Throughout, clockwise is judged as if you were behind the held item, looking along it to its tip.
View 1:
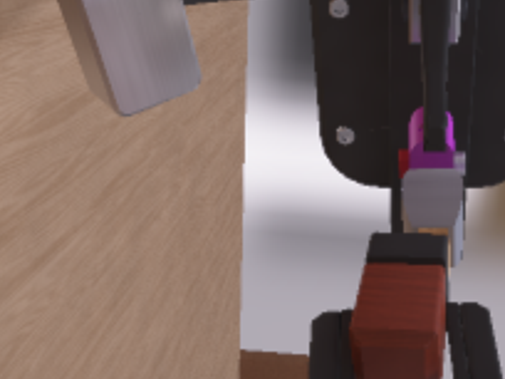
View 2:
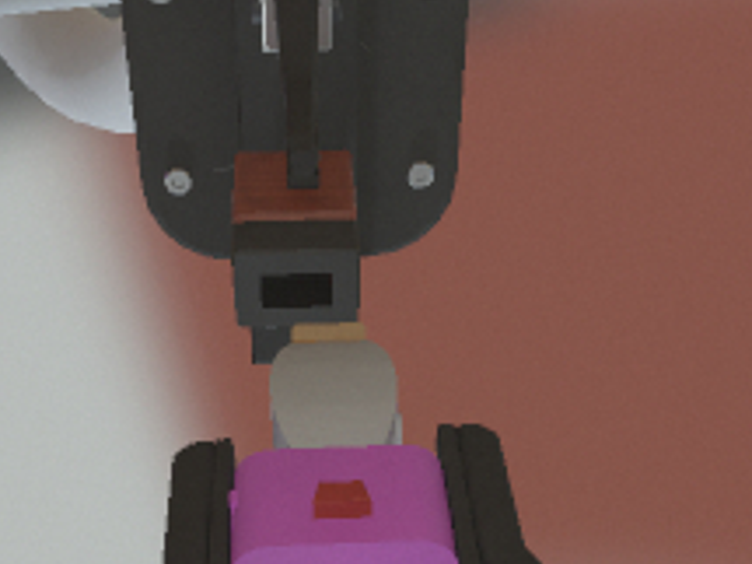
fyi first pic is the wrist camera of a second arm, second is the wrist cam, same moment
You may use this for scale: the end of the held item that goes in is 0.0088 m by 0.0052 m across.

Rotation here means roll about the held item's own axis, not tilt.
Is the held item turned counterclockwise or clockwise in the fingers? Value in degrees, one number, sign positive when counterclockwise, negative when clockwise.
-2
